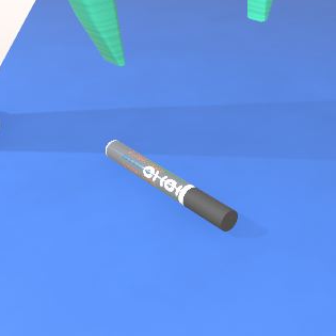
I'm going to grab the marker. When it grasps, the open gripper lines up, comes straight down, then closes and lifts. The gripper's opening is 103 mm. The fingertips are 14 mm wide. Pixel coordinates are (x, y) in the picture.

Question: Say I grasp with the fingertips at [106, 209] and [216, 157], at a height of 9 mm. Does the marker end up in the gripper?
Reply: Yes.
